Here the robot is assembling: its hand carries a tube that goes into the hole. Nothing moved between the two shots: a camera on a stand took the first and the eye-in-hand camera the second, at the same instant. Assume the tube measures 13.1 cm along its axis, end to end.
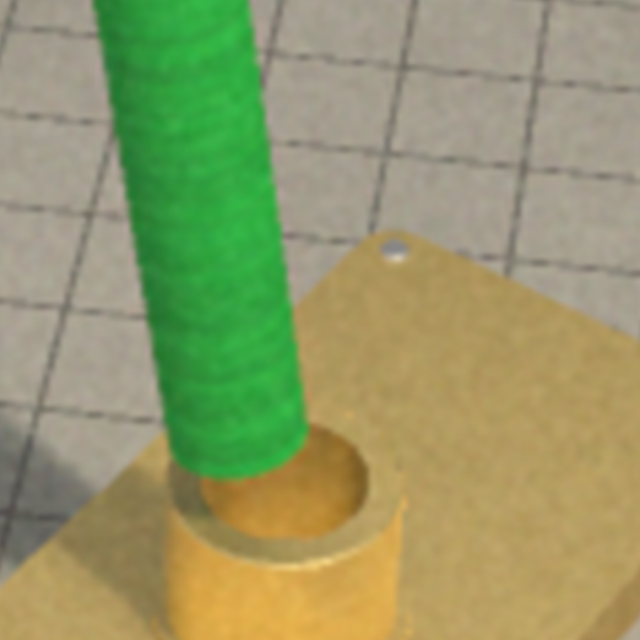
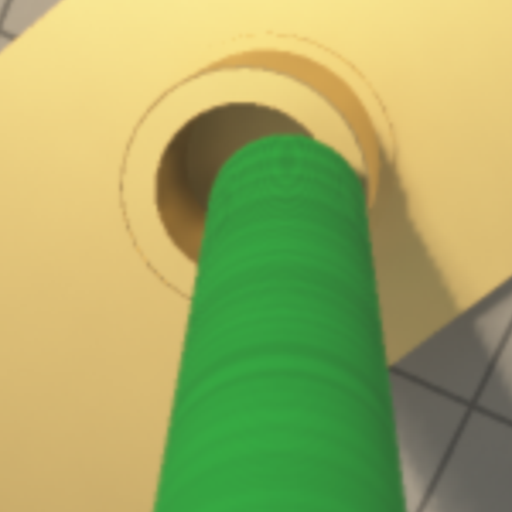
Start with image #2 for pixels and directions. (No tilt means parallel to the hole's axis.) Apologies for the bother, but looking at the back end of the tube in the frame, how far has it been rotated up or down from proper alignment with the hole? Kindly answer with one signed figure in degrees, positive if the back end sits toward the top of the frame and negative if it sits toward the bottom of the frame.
-7.5°
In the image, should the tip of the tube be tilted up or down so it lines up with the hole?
down
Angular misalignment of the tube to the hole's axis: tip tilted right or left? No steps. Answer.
left
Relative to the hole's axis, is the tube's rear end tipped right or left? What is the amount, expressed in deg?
5.7° right
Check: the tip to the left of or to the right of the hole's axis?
right
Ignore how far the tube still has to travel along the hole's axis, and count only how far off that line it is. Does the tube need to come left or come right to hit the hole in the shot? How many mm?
Left, 6.3 mm
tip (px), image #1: (237, 433)
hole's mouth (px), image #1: (284, 479)
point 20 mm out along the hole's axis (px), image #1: (288, 365)
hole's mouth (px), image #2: (244, 192)
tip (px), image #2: (287, 209)
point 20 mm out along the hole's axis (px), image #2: (218, 224)
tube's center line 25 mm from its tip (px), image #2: (285, 289)
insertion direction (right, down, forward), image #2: [0.09, -0.18, 0.98]
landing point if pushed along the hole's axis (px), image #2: (296, 195)
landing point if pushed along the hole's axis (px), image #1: (236, 486)
